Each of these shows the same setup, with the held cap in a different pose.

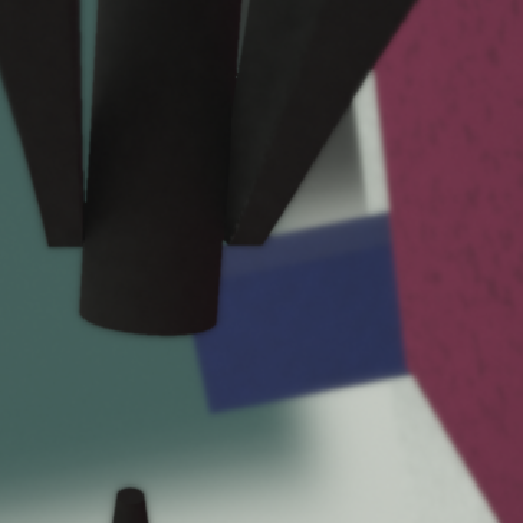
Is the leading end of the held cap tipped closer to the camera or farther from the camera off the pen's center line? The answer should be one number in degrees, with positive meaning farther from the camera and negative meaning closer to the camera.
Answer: -11
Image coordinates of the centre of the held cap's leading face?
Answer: [147, 318]
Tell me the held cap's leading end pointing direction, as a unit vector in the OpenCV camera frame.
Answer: [-0.06, 0.99, 0.12]

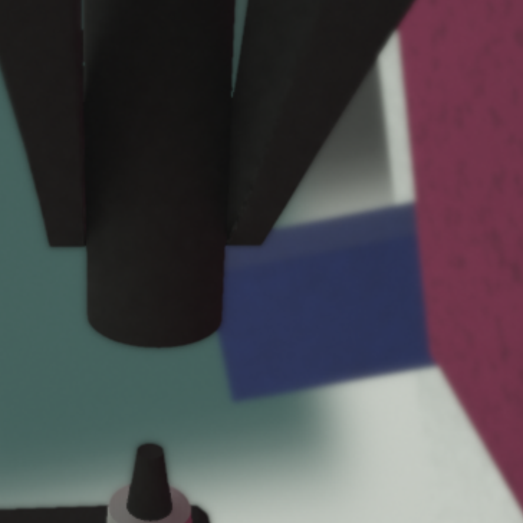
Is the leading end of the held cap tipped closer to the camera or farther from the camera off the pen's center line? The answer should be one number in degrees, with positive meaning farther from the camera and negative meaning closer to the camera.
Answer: 0
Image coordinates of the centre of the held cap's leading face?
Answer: [154, 318]
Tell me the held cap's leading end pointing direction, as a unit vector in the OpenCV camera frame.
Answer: [0.01, 0.95, 0.32]

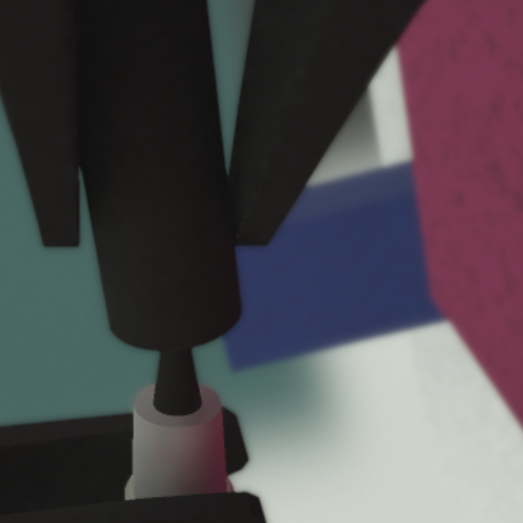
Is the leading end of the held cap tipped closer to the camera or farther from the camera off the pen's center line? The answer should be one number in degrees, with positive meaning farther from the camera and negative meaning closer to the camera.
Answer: 3
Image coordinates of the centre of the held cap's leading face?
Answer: [175, 316]
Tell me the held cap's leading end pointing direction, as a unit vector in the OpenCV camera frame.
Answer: [0.16, 0.91, 0.38]

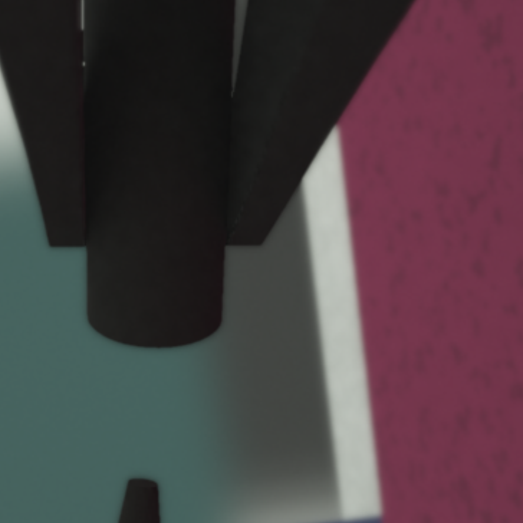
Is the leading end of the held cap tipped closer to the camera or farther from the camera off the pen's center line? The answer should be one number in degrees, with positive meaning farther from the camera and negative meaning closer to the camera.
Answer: 20
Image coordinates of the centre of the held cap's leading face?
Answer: [154, 318]
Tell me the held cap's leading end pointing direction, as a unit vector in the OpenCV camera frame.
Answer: [0.01, 0.95, 0.32]

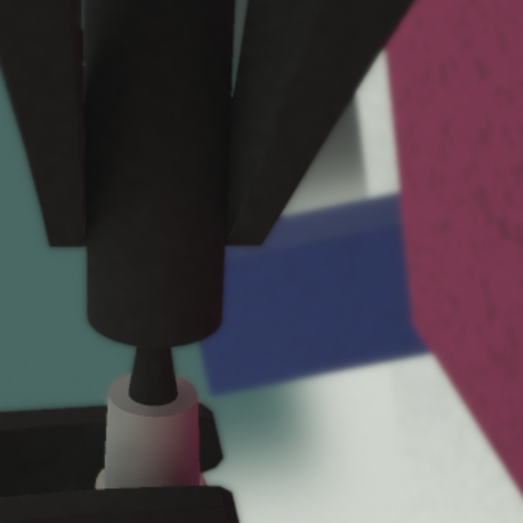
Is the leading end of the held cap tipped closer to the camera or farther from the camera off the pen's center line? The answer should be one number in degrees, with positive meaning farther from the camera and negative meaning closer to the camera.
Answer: 0
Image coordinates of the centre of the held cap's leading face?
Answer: [154, 318]
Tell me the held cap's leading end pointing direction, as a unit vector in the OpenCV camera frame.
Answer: [0.01, 0.95, 0.32]
